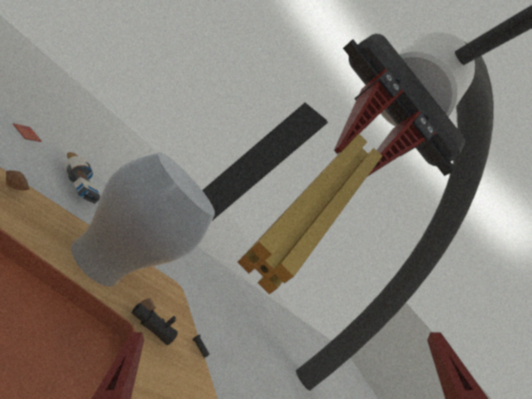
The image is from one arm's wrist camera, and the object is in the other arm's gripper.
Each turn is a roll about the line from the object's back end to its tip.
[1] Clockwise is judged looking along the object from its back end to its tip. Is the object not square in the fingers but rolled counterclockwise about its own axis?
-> No
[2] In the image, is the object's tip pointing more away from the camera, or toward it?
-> Toward
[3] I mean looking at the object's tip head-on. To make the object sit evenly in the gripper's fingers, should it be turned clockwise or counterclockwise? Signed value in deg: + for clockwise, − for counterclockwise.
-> 7.6
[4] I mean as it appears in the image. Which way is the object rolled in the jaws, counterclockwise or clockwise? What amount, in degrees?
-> Counterclockwise, 7.6°
